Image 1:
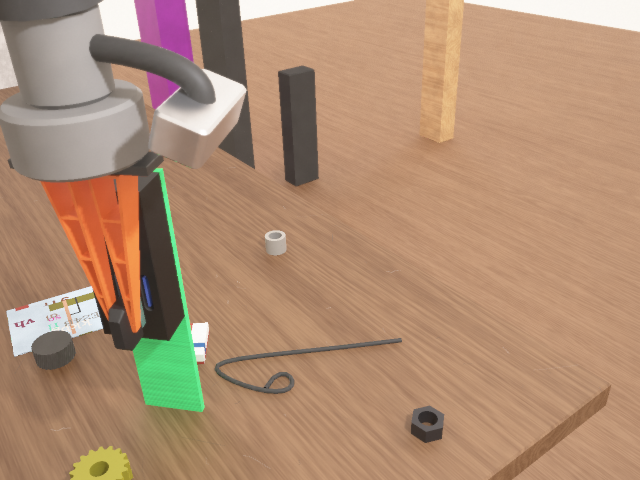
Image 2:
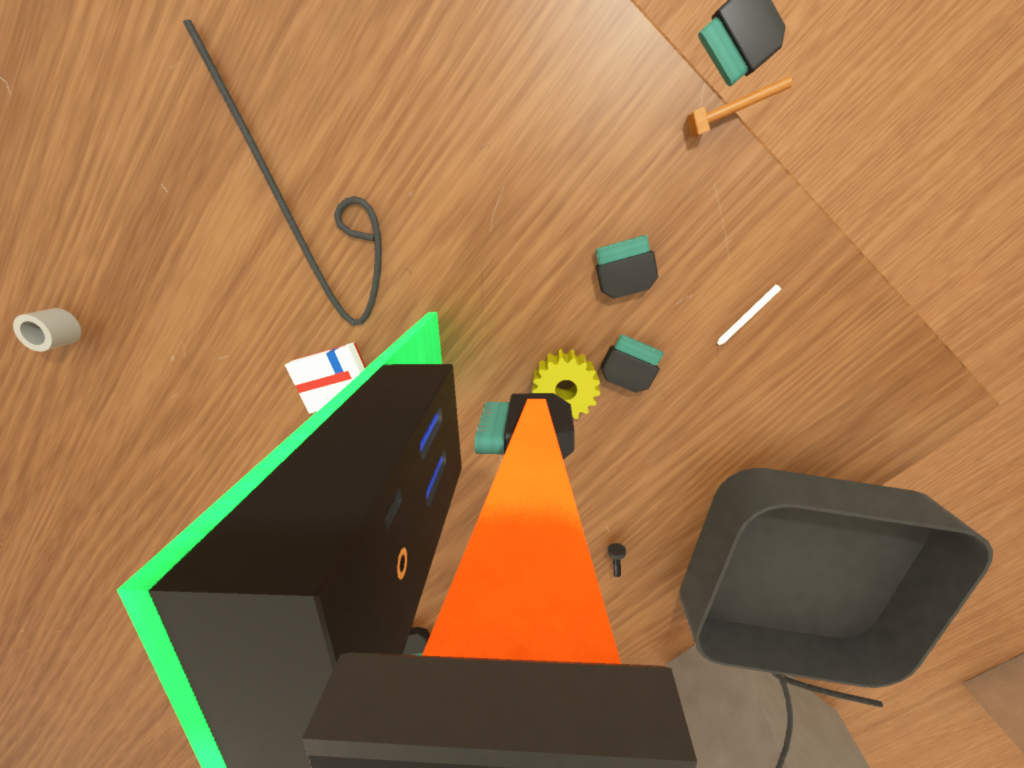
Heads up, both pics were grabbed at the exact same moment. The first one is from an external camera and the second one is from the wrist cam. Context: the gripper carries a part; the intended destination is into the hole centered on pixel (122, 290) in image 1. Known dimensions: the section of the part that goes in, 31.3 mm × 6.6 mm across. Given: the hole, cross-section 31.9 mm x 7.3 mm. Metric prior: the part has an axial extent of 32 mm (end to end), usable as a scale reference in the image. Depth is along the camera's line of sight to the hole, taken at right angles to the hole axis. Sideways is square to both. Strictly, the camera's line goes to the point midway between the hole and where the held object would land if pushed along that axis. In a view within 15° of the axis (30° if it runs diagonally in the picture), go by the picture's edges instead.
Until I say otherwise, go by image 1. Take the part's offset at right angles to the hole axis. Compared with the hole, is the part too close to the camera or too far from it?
Too close
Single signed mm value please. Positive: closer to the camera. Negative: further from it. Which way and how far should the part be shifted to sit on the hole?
-14.6
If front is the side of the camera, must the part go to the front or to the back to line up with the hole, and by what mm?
To the back, 14.6 mm.
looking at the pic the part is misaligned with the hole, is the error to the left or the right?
to the right
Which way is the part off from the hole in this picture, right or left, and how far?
Right, 15.9 mm
